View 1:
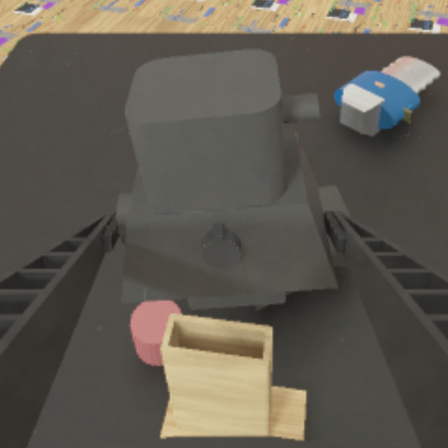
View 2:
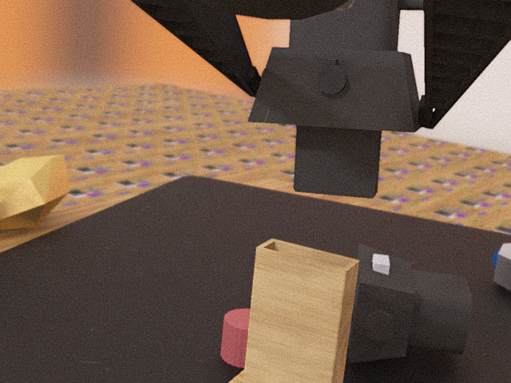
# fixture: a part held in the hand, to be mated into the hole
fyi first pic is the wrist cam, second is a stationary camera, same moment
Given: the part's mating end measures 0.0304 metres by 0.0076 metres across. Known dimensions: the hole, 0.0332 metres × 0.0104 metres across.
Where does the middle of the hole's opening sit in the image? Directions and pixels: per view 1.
(217, 338)
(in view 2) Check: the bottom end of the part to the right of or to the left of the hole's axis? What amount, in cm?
Right, 0.75 cm
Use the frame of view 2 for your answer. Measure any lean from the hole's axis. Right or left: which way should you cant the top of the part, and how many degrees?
Right, 3 degrees
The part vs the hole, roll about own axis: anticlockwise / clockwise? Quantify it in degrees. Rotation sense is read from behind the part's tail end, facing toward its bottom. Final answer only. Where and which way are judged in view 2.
Anticlockwise, 10°
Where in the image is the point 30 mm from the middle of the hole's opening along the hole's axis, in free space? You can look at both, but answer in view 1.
(212, 286)
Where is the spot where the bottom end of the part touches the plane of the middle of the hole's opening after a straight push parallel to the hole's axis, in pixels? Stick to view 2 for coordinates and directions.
(326, 258)
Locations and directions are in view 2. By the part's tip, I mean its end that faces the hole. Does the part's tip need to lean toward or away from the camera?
It needs to lean away from the camera.
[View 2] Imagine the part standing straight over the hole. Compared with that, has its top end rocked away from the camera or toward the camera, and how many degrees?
Away from the camera, 5 degrees.
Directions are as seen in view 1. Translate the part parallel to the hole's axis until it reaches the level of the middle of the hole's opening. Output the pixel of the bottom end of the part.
(239, 340)
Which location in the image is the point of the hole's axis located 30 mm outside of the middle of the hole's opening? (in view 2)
(316, 178)
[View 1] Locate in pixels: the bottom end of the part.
(237, 297)
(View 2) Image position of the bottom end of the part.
(335, 193)
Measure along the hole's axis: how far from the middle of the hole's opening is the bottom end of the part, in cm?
2.56 cm
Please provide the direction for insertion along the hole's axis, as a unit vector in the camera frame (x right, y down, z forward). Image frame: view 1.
[0.04, 0.79, 0.61]
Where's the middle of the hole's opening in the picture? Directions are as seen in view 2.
(307, 254)
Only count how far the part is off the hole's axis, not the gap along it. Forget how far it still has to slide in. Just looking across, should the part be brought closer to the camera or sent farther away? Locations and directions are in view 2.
farther away
